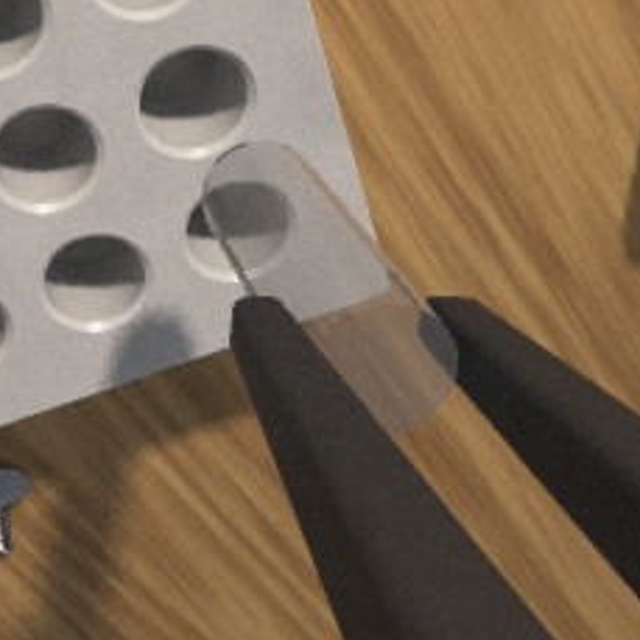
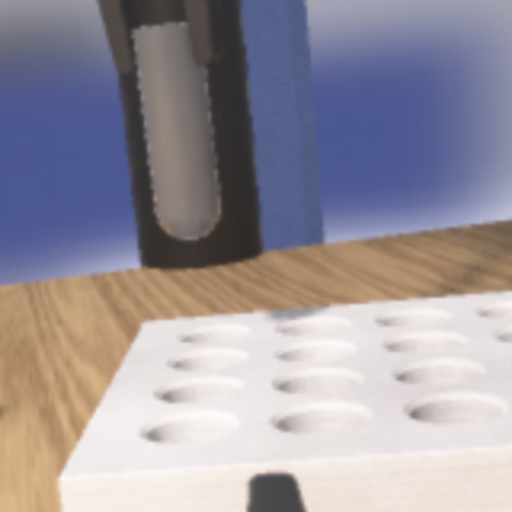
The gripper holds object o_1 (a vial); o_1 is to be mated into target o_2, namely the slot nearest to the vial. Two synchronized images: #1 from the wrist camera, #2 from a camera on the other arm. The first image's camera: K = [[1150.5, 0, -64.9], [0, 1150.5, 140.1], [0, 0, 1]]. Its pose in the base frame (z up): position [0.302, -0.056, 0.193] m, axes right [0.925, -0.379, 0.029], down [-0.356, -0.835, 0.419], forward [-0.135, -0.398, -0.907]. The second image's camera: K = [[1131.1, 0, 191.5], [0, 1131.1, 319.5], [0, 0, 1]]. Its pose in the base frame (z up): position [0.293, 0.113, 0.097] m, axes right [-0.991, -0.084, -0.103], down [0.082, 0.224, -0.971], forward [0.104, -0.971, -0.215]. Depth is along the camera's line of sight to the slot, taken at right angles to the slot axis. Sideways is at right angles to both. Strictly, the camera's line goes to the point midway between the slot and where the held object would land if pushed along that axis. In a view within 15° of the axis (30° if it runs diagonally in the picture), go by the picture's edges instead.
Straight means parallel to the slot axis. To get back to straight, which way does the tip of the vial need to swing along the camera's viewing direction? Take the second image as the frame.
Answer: Toward the camera

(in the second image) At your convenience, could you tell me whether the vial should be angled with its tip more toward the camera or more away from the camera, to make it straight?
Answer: Toward

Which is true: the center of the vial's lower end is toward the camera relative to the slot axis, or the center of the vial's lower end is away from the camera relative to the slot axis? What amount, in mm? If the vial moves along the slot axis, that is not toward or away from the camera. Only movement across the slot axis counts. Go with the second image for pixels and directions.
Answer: Toward, 1.7 mm

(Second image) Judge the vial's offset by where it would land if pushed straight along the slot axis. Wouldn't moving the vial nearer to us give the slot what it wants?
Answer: No
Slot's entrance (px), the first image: (195, 102)
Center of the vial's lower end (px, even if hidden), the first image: (246, 175)
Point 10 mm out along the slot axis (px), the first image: (211, 129)
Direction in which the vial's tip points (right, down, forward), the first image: [-0.02, -0.37, 0.93]
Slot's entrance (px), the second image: (207, 359)
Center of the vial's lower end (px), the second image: (191, 238)
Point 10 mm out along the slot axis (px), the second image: (202, 316)
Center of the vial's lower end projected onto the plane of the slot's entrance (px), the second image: (204, 361)
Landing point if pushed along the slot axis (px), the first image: (195, 92)
